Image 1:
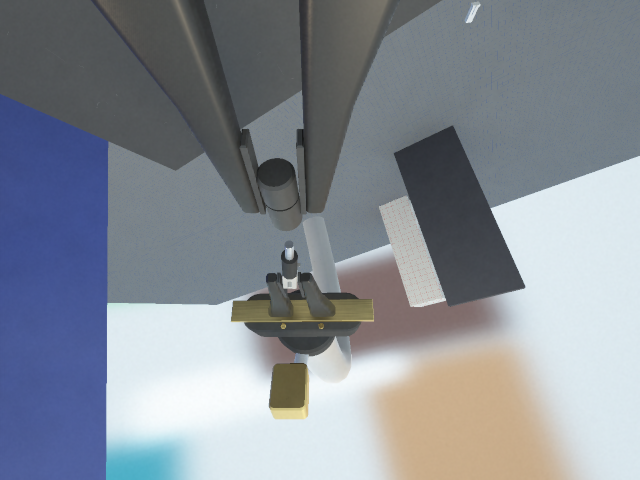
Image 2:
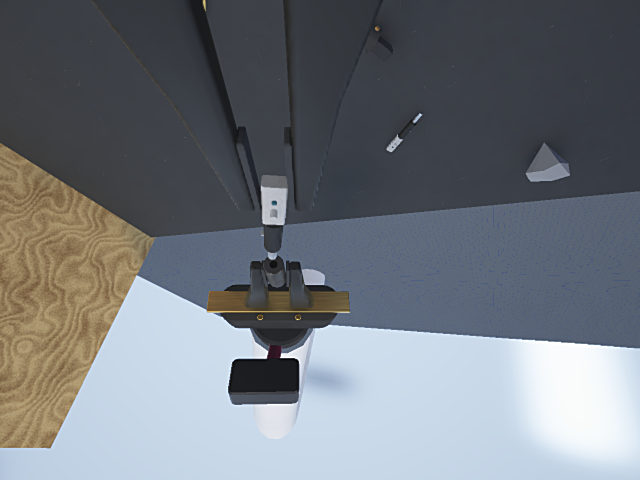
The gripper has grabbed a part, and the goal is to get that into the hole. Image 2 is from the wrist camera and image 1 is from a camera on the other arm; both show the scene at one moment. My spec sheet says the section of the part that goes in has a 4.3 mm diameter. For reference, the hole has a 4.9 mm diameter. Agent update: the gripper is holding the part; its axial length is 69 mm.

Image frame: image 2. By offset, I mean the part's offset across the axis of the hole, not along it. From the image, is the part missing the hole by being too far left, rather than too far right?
No

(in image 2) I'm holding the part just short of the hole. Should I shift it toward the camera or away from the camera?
I should shift it away from the camera.

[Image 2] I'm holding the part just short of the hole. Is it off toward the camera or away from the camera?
It's off toward the camera.

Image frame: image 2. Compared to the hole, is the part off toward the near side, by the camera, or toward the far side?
Toward the near side, 3 mm.

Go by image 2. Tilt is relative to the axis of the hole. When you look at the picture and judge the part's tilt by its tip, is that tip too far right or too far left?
The tip is too far left.

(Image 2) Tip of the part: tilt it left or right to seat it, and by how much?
Right by 6°
